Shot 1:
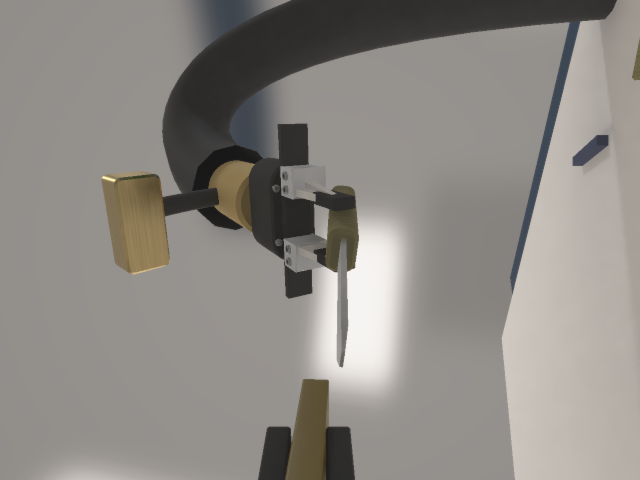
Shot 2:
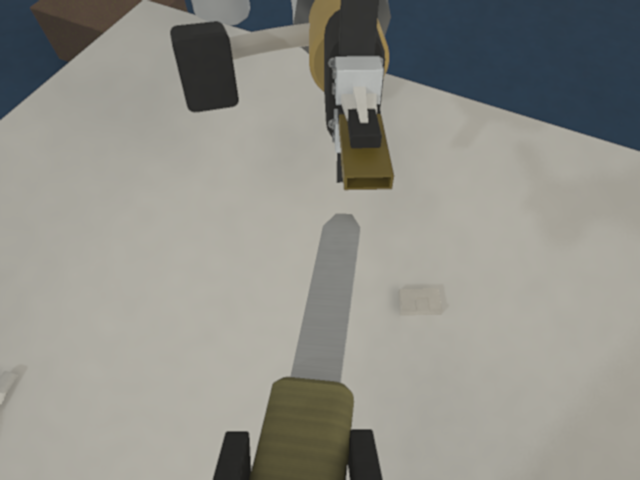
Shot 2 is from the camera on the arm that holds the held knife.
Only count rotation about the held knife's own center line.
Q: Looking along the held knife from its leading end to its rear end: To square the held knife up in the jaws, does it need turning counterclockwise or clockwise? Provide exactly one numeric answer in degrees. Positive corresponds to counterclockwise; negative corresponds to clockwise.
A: 7
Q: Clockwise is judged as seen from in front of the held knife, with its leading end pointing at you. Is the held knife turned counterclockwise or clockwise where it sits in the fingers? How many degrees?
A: Clockwise, 7 deg
